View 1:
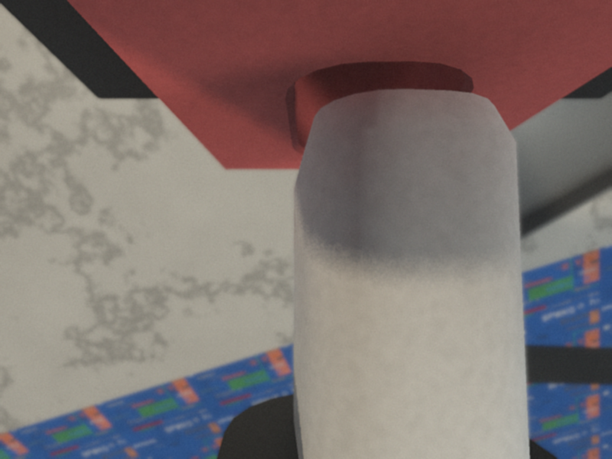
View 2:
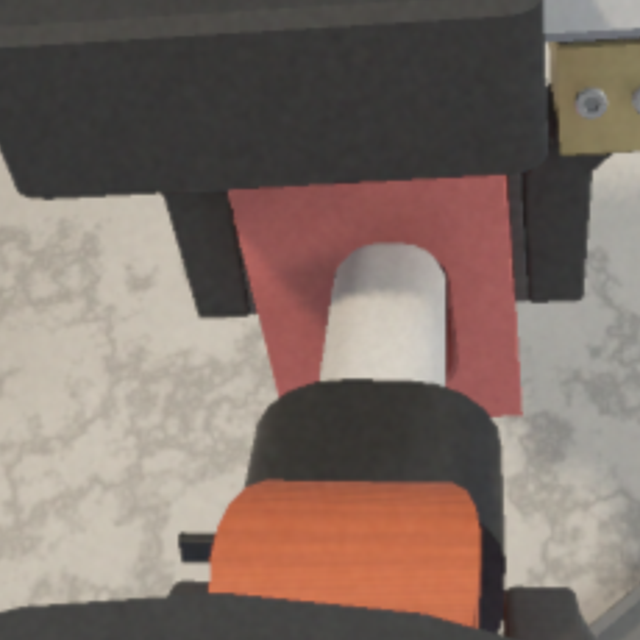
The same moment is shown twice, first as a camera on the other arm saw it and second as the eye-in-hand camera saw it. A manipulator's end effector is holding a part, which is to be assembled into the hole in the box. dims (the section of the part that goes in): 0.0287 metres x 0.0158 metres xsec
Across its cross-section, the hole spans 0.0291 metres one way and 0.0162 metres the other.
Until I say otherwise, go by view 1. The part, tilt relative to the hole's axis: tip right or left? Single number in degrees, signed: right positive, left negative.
0
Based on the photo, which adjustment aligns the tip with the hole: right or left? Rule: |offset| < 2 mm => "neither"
neither
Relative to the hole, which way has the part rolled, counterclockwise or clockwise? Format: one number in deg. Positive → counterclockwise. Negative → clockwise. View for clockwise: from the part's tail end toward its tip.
-5
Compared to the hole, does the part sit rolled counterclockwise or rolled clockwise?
Clockwise
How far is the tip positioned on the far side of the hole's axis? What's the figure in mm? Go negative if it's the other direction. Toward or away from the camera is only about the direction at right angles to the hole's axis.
-6.8
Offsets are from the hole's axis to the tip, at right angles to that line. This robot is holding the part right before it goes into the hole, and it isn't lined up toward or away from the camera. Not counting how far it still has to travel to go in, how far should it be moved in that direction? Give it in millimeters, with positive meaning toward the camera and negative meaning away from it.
-6.8 mm
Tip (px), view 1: [377, 145]
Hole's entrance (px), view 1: [364, 126]
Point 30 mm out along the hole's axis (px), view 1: [367, 388]
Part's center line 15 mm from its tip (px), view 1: [379, 297]
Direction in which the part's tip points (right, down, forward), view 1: [0.00, -1.00, 0.07]
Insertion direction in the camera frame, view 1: [0.00, -1.00, 0.07]
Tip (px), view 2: [392, 310]
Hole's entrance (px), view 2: [397, 324]
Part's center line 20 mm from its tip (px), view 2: [383, 415]
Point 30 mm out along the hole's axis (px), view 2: [385, 485]
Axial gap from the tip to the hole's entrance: 4.2 mm
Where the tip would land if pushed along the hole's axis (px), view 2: [393, 290]
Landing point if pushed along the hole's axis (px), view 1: [376, 103]
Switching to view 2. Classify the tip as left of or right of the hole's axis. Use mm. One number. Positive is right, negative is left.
-0.9
